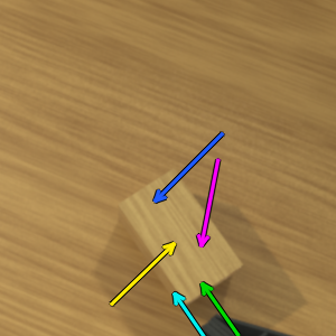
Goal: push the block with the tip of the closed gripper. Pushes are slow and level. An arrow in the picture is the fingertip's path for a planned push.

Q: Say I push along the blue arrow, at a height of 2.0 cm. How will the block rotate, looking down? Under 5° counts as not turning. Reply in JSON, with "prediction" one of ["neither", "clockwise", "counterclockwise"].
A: {"prediction": "counterclockwise"}
